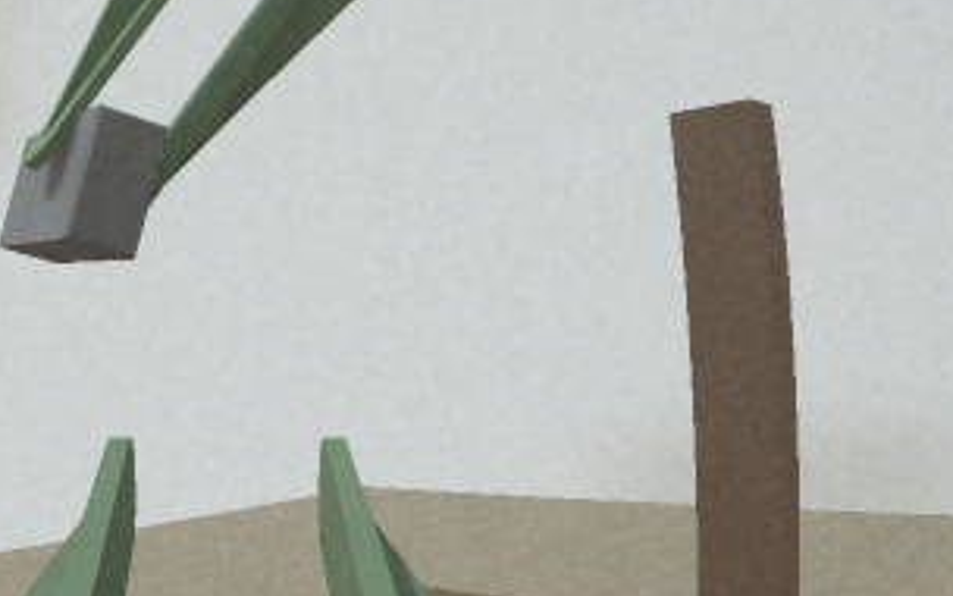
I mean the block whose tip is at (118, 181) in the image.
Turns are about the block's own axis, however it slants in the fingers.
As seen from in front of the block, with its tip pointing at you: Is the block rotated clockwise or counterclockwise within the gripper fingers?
counterclockwise
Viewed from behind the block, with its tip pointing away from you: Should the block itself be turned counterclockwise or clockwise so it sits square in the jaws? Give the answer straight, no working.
counterclockwise
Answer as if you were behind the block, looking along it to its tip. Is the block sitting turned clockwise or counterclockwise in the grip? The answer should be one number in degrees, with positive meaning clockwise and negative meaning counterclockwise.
20
